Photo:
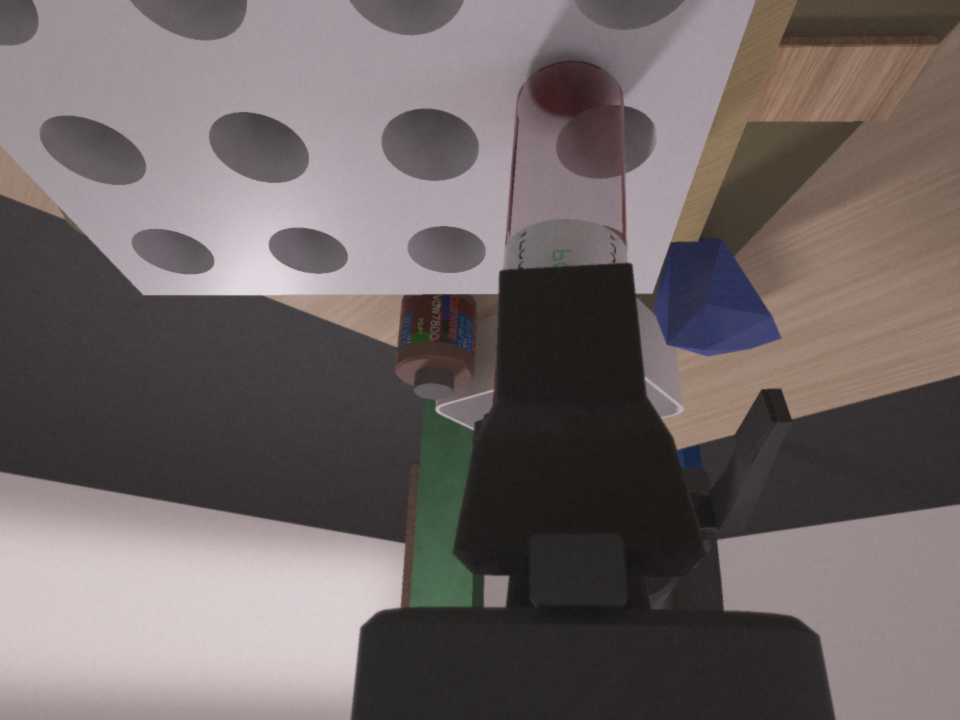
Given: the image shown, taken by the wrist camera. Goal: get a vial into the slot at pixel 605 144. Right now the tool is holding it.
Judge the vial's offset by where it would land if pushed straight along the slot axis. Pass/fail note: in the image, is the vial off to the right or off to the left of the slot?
Off to the left

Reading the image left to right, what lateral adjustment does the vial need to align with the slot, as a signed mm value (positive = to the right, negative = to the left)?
+7.6 mm

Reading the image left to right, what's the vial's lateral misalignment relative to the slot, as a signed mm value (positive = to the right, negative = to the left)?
-7.6 mm

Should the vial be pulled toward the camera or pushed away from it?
pushed

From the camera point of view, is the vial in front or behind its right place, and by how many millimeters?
In front, 16.1 mm

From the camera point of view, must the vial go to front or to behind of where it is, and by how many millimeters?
To behind, 16.1 mm

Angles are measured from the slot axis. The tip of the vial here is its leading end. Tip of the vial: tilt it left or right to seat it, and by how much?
Left by 3°

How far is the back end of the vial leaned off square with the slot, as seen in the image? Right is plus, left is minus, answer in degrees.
-3°

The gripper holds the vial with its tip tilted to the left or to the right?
The tip is tilted to the right.
